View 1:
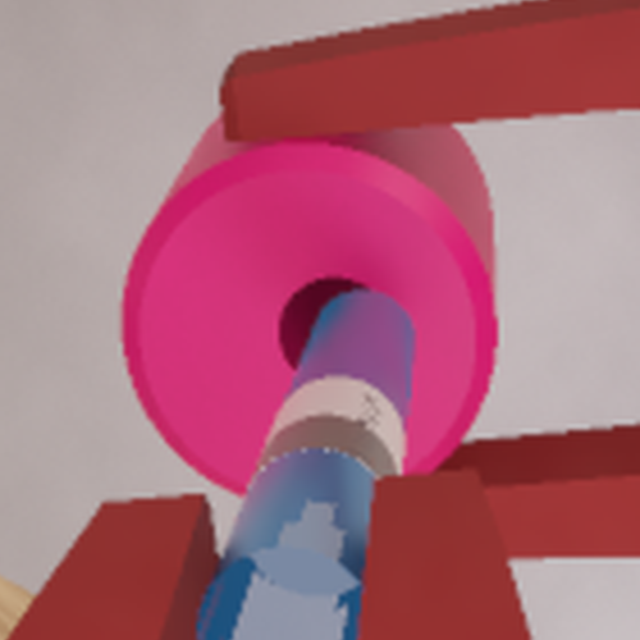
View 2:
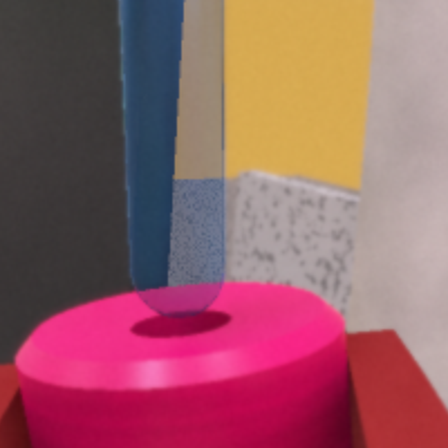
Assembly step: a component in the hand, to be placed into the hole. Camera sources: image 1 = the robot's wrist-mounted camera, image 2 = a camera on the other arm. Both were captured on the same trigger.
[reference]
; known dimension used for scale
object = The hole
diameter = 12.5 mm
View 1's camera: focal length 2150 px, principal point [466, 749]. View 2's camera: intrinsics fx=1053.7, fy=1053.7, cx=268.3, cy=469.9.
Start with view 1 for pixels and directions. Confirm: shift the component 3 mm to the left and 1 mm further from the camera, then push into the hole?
Not yet. Tilt the component's tail end 6° further from the camera, pivoting on its tip. Then make that move, and slide it straight in.
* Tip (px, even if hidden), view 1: [366, 334]
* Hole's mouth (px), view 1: [335, 334]
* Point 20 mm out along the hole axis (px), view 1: [324, 389]
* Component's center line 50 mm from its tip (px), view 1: [340, 434]
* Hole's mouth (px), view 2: [181, 323]
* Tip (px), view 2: [179, 315]
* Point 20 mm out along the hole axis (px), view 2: [158, 153]
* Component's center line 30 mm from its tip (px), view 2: [172, 41]
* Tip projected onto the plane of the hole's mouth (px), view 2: [181, 330]
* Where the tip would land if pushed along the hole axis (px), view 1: [367, 329]

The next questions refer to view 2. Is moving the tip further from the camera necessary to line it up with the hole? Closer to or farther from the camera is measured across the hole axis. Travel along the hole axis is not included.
Yes

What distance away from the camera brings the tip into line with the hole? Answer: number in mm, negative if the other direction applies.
3

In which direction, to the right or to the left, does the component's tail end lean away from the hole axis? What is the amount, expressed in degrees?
Right, 6°

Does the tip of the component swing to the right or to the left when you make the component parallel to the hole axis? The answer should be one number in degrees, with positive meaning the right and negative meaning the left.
6
